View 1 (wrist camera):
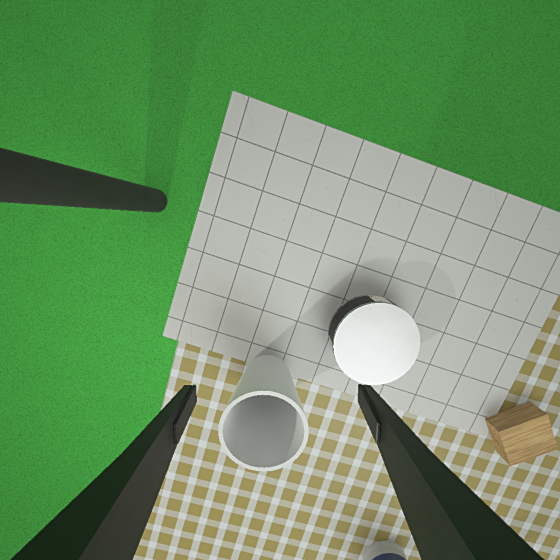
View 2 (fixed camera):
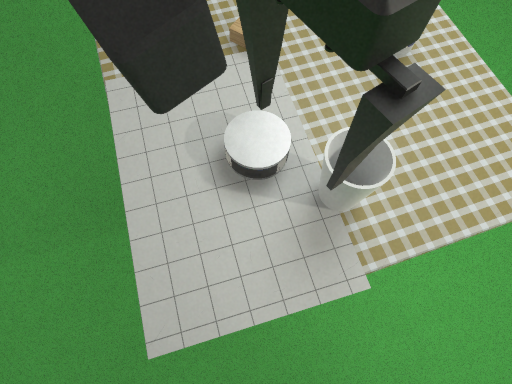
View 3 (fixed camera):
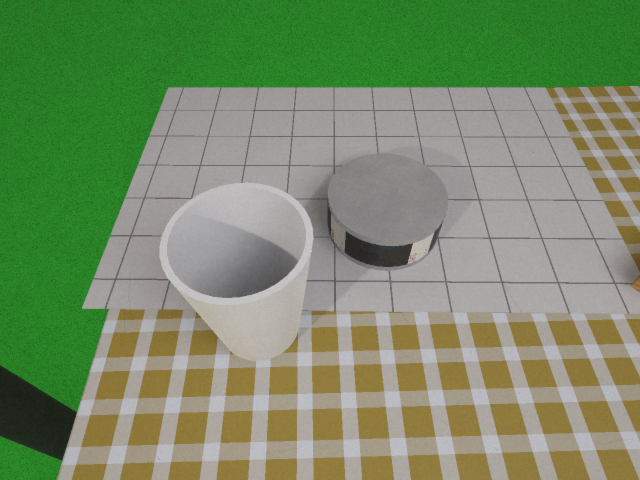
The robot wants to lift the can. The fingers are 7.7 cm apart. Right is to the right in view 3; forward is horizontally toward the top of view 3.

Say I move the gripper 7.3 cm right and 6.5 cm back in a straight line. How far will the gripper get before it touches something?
All the way
